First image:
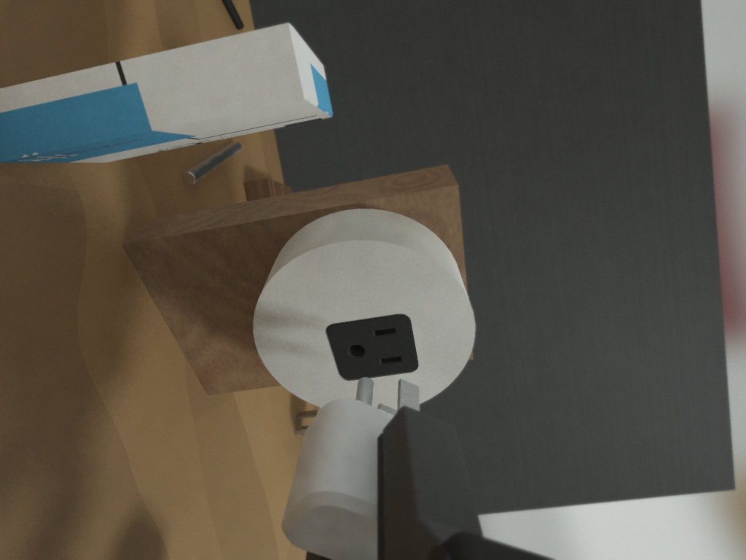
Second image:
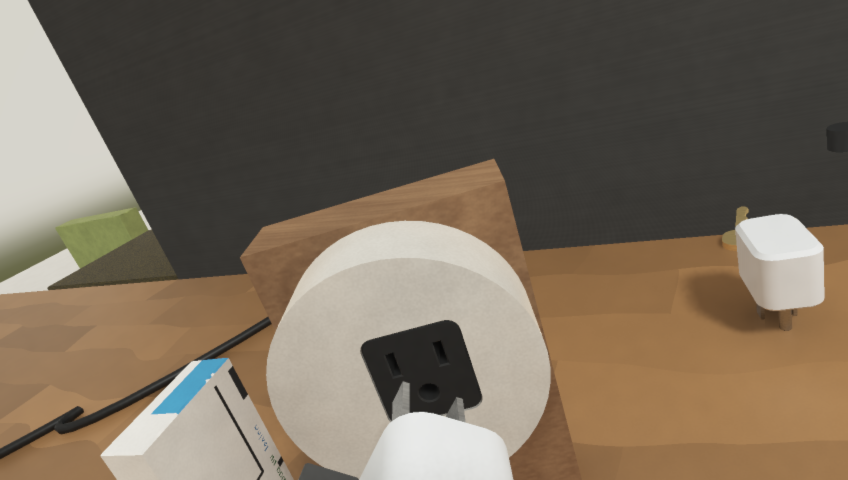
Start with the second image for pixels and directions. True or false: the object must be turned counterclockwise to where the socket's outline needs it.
True

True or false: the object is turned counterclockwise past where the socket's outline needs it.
False

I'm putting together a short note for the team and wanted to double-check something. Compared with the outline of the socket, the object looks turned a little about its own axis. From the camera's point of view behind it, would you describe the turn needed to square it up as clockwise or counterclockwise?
Counterclockwise

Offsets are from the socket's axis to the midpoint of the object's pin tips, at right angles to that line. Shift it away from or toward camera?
Away

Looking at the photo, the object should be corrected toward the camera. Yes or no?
No

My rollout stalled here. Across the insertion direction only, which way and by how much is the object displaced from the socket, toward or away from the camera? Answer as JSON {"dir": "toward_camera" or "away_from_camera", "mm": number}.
{"dir": "toward_camera", "mm": 3}

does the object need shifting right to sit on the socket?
yes

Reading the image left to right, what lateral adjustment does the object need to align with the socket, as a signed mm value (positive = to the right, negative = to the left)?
+1 mm

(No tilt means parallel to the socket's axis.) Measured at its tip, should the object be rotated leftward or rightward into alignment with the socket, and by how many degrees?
Rightward, 2°

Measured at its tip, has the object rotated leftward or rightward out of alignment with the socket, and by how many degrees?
Leftward, 2°

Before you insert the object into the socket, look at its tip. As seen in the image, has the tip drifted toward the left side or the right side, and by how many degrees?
The left side, 2 degrees

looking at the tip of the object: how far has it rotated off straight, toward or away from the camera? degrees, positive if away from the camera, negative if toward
-4°

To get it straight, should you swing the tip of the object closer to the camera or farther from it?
farther
